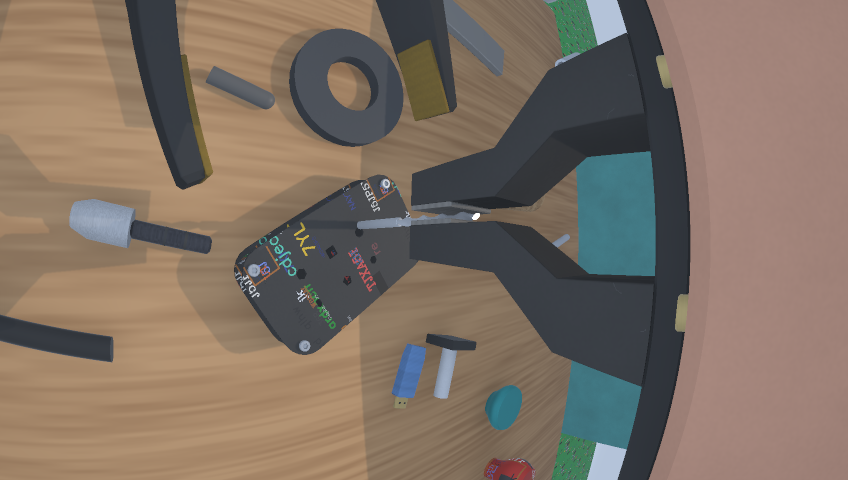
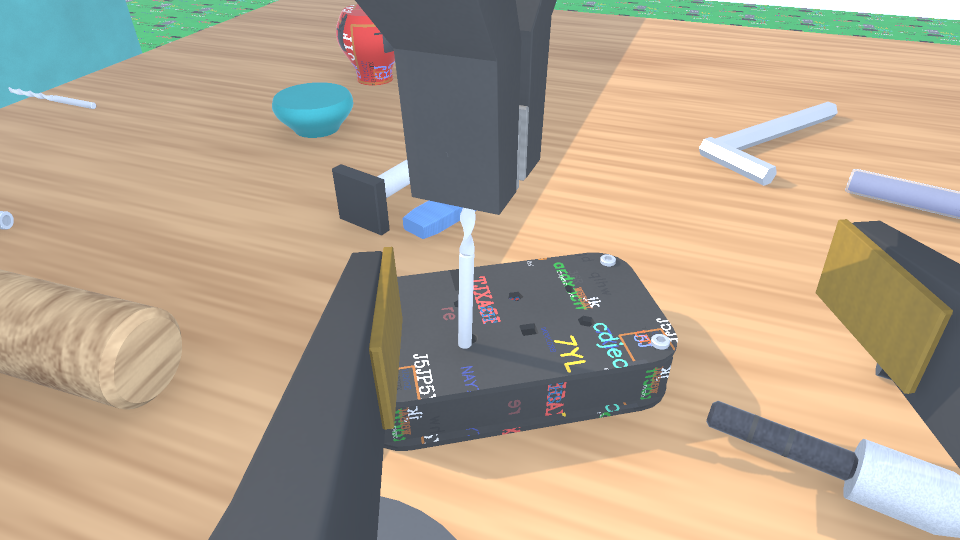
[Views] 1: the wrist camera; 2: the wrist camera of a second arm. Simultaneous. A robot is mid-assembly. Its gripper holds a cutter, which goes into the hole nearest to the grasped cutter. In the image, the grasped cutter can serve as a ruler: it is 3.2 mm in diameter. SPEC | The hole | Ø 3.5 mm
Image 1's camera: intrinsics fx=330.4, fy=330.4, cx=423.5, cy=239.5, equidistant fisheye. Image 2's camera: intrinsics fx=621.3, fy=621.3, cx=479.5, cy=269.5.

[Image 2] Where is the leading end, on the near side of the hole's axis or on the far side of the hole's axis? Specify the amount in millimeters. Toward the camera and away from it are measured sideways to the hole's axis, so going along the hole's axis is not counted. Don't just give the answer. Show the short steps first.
Image 2: leading end at (464, 344), hole at (469, 338)
Image 1: leading end at (359, 225), hole at (359, 232)
Let g be the gap along the axis, d the offset away from image 2's camera, and s the offset to the right in image 2
s ≈ -1.2 mm
In image 2 it looks -1.6 mm out along the axis: 0.74 g + 0.68 d = -1.6
In image 1 it looks -2.7 mm across the axis (down is positive): 0.95 d + 0.32 s = -2.7
Solving: g = 0.1 mm, d = -2.4 mm
Answer: 2.4 mm to the near side

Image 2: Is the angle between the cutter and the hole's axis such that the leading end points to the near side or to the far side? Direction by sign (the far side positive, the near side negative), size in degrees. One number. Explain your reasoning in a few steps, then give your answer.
If it were straight, the cutter would be seen about 47° from end-on
It's seen about 46° from end-on
Its rear end leans 47 - 46 = 1° to the near side, so its leading end points to the far side
Answer: 1

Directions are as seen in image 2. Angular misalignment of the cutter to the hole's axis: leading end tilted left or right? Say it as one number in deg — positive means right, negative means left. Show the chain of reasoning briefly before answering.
Leading end at (464, 344)
30 mm back along its center line: (467, 239)
If it were straight, that would be at (462, 238)
The difference has a component of 5.0 px right
At about 4.85 px/mm, that's 5.0 / 4.85 = 1.0 mm
Its rear end leans asin(1.0 / 30) = 2° that way, so its leading end points left
Answer: -2
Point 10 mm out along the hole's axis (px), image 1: (373, 231)
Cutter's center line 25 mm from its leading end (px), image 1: (397, 222)
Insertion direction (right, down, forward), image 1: [-0.69, 0.01, 0.73]
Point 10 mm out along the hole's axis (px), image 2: (469, 305)
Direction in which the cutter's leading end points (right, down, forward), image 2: [-0.03, 0.80, 0.60]
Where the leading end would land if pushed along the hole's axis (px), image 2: (464, 345)
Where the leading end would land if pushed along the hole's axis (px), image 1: (359, 225)

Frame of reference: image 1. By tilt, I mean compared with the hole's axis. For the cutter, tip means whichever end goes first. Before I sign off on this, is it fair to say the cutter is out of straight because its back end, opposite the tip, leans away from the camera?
No

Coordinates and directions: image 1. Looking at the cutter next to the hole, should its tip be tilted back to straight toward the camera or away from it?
Its tip should be tilted back toward the camera.
